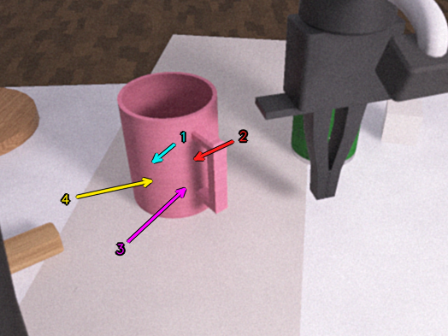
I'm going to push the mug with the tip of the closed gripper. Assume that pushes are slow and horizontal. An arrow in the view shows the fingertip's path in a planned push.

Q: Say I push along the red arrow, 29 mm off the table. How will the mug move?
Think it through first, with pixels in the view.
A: The push goes from (232, 141) to (195, 158).
In the view, it goes mostly left.
The center of mass is at (177, 154). Projected to the push's height, it's at (178, 166).
The push's line passes through the center of mass.
Pushing left, through the center of mass, slides it with almost no turn.
Answer: It slides along with almost no turn.
